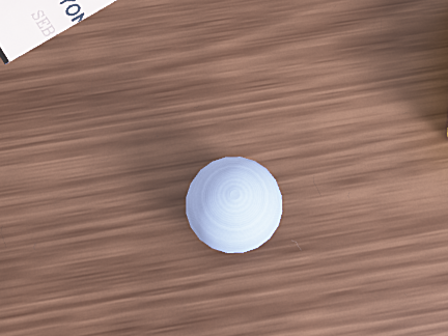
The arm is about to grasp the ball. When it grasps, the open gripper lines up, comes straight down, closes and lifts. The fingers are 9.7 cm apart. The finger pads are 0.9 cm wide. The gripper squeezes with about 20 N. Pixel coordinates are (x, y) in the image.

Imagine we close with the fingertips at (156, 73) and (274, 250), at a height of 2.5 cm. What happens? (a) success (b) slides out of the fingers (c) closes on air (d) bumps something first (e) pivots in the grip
a
